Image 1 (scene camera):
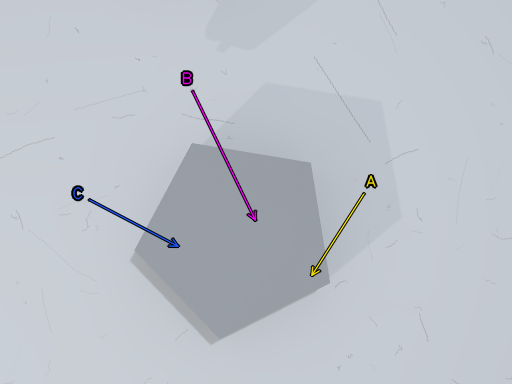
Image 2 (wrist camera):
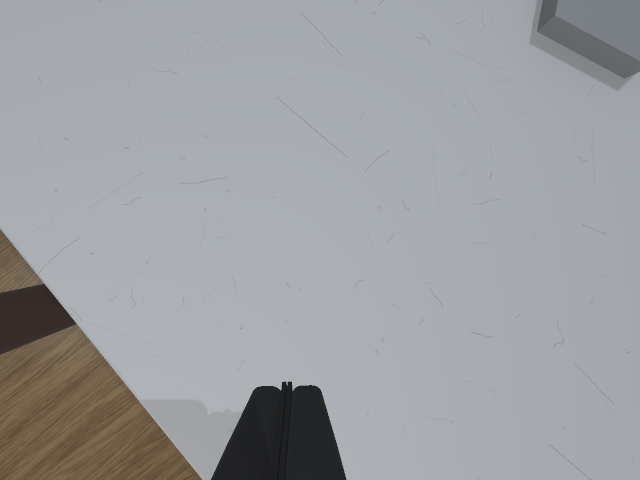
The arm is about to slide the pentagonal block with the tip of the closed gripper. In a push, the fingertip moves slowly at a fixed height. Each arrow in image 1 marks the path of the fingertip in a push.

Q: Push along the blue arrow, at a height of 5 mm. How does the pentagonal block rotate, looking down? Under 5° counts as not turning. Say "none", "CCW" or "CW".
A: CCW
